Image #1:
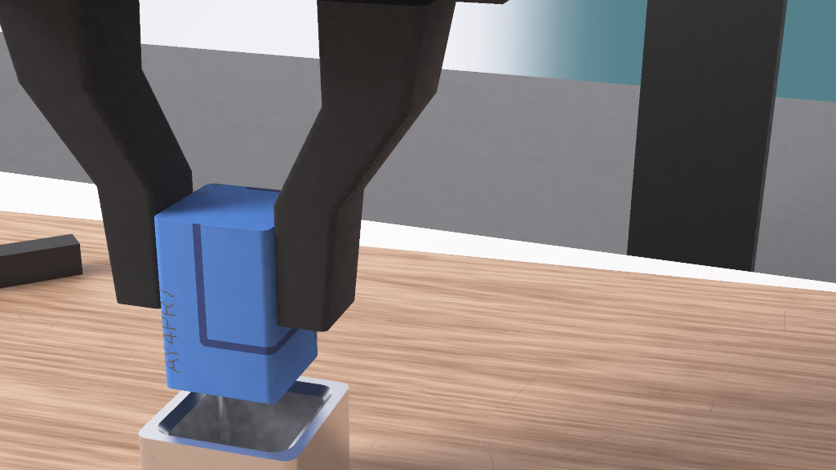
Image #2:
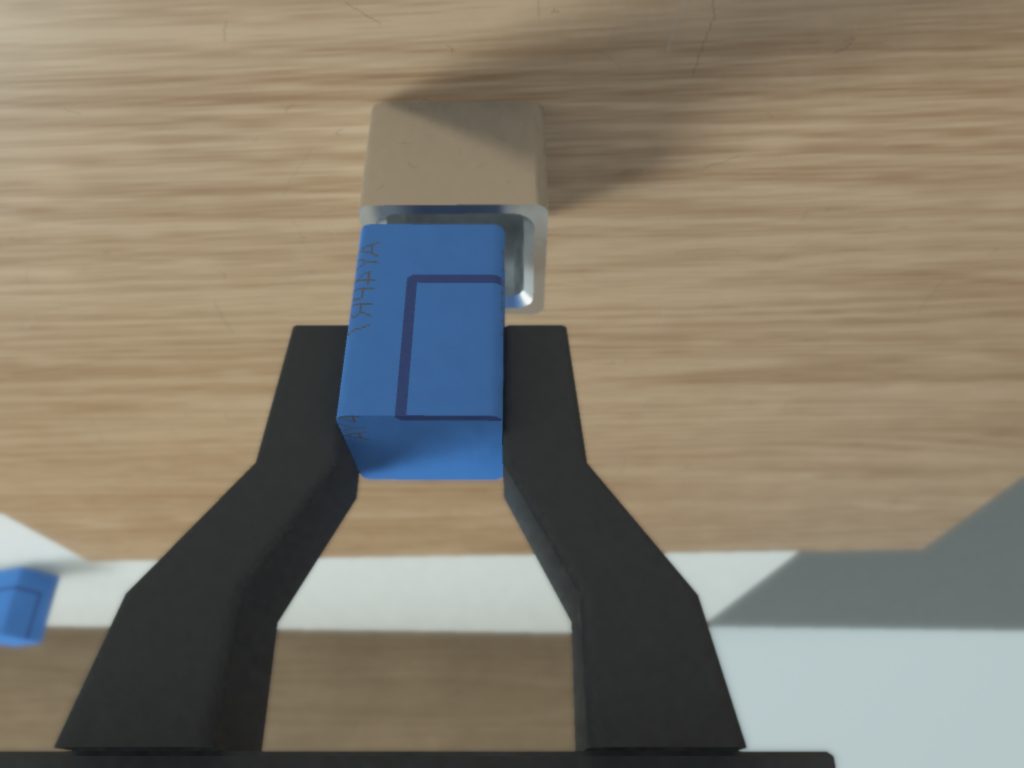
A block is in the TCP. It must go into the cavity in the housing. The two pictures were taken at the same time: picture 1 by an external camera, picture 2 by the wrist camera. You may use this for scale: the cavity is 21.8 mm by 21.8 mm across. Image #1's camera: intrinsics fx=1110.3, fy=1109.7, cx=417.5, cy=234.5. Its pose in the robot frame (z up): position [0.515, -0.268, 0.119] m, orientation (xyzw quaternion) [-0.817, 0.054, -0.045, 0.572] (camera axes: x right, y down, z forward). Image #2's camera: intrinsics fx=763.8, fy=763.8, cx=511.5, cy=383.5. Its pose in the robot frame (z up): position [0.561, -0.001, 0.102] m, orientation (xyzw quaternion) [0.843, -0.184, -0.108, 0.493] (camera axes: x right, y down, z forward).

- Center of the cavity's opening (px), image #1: (248, 408)
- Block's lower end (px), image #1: (244, 369)
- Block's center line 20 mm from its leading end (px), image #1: (239, 267)
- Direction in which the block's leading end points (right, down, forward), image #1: [-0.01, 0.94, 0.34]
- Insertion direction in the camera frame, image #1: [-0.01, 0.94, 0.34]
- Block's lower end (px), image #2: (437, 269)
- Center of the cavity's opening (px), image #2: (458, 265)
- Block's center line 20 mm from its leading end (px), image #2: (430, 378)
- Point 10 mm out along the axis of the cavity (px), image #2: (456, 314)
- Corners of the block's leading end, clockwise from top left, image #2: (359, 223), (504, 224), (505, 308), (381, 307)
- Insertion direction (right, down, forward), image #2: [0.00, -0.87, 0.49]
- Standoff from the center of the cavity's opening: 5 mm
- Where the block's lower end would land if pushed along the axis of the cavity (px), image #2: (439, 245)
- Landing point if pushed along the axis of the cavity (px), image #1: (245, 393)
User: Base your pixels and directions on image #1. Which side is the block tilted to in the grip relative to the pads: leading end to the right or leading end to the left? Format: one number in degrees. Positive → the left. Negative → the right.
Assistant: 0
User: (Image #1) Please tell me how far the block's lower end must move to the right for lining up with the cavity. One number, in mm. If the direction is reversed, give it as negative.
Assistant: 0
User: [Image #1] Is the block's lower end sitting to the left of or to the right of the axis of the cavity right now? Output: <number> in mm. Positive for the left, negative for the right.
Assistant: 0
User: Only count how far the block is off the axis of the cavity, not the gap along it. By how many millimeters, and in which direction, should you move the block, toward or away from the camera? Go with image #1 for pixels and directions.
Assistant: 6 mm toward the camera
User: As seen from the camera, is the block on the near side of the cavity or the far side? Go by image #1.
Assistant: far
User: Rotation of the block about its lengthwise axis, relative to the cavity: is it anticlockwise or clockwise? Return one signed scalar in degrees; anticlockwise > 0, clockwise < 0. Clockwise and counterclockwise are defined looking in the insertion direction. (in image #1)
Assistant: -1
